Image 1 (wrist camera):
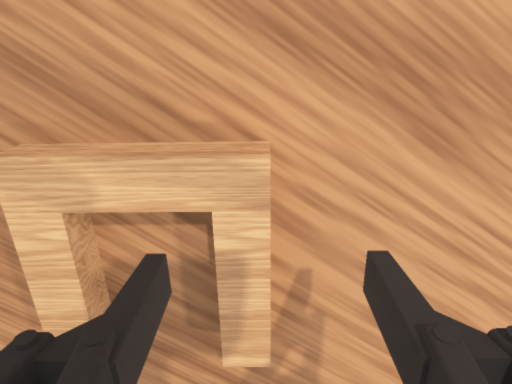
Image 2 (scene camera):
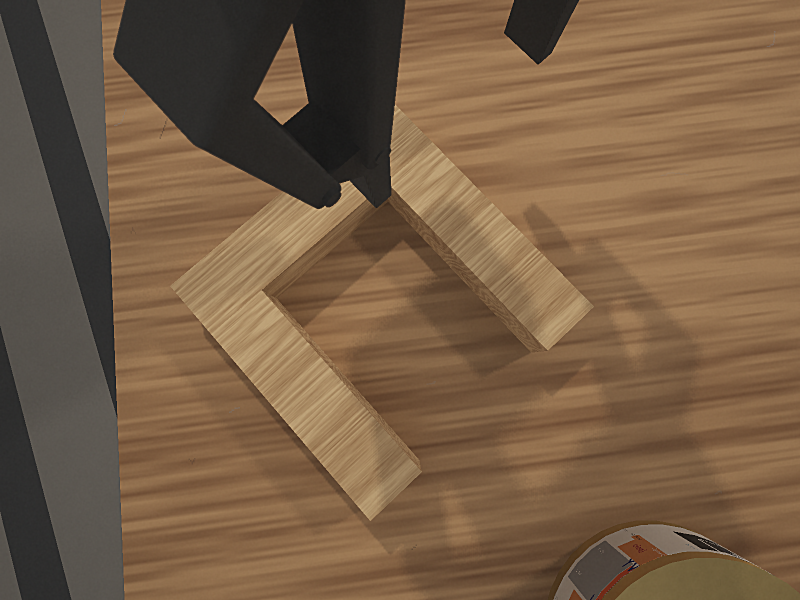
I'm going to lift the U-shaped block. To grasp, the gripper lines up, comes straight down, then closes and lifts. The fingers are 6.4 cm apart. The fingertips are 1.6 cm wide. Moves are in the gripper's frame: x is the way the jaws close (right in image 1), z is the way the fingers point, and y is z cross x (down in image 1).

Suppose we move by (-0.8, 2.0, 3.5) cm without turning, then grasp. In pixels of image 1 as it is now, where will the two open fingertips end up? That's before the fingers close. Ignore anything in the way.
(176, 264) and (319, 262)

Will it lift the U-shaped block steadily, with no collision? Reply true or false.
true

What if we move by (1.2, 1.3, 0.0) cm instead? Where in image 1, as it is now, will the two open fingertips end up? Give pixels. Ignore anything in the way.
(207, 305) and (395, 303)

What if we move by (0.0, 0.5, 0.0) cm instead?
(171, 287) and (363, 285)
